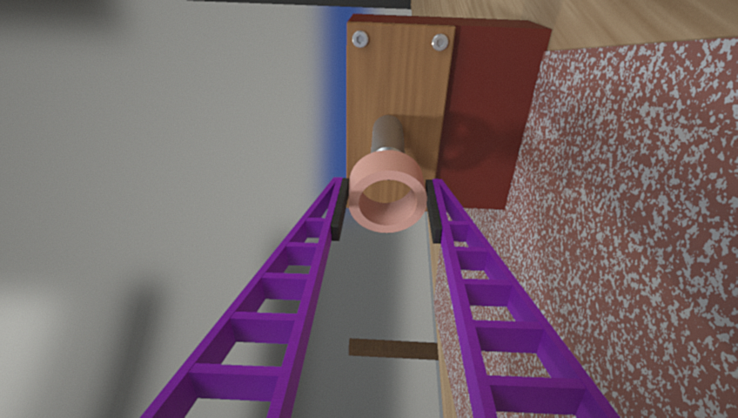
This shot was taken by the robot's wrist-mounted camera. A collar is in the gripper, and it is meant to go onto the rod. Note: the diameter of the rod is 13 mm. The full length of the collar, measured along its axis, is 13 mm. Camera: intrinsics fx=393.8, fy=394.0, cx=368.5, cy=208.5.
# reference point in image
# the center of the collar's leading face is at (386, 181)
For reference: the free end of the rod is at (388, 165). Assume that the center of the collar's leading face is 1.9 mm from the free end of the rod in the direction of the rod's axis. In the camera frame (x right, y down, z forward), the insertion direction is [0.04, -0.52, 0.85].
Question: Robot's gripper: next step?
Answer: Tilt the collar's back end 2 degrees left and 8 degrees closer to the camera, pivoting on its leading end. Move the collar 0.53 cm closer to the camera. Then push it straight on.
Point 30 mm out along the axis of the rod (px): (388, 209)
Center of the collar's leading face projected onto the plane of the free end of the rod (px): (386, 179)
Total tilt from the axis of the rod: 8 degrees
